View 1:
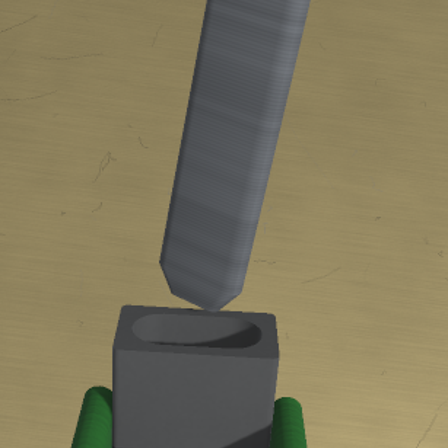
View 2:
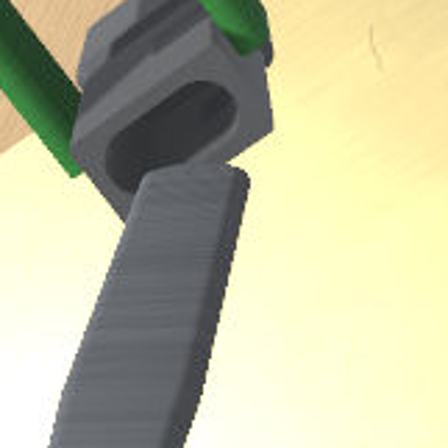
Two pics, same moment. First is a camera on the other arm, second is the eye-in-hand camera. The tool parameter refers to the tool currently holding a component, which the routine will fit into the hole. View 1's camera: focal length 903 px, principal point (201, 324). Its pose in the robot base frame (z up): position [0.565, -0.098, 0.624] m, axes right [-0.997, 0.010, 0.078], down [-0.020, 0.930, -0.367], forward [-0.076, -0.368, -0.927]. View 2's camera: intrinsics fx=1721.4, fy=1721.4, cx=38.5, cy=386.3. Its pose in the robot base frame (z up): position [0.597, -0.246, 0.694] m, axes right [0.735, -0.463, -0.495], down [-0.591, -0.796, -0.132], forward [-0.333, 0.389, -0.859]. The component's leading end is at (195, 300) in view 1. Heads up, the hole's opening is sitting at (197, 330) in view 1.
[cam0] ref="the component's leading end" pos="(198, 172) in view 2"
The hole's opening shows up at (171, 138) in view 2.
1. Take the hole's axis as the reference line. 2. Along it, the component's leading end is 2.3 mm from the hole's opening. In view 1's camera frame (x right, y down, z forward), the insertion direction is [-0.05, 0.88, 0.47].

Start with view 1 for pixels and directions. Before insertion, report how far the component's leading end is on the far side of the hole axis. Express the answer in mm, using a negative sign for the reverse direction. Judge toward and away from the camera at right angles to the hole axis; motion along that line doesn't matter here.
+5.1
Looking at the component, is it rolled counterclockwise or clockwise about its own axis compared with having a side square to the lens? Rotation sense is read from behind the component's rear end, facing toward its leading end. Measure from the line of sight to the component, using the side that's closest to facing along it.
Clockwise
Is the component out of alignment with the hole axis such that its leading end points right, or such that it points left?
Left
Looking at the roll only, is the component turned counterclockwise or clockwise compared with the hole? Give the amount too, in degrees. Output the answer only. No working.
31 degrees clockwise
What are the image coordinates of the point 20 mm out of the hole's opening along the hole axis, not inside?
(205, 199)
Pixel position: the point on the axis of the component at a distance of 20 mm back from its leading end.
(221, 172)
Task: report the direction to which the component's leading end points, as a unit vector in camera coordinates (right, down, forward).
[-0.18, 0.86, 0.48]
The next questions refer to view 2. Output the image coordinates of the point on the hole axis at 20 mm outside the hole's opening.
(168, 187)
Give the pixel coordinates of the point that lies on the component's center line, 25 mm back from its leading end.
(174, 253)
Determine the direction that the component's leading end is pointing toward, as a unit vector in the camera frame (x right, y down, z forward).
[0.19, -0.47, 0.86]
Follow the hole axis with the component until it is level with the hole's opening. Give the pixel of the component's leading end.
(198, 167)
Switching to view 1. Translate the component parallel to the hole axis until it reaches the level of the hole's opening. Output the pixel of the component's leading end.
(194, 313)
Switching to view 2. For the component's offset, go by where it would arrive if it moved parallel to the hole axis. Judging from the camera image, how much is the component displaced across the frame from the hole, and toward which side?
3.6 mm toward the right
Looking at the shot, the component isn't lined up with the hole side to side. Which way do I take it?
Left
